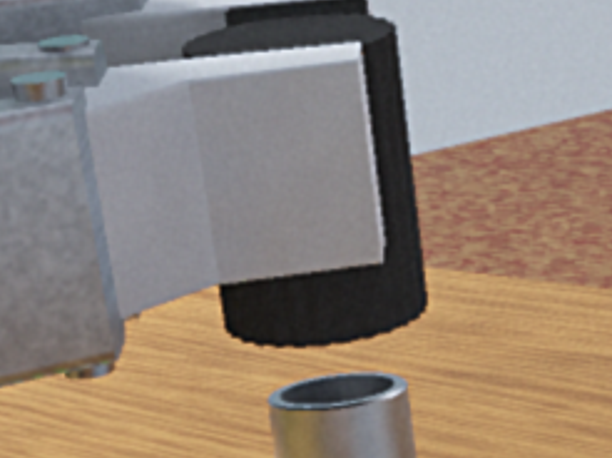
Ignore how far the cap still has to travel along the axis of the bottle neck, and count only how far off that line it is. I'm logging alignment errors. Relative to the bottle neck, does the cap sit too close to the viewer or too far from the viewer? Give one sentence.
It sits too close to the viewer.
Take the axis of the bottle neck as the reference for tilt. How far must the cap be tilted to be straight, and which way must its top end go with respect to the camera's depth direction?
5.5 degrees, top end away from the camera
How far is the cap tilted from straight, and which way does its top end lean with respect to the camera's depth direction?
5.5 degrees, top end toward the camera
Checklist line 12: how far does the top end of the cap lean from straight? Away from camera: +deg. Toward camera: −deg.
-5.5°
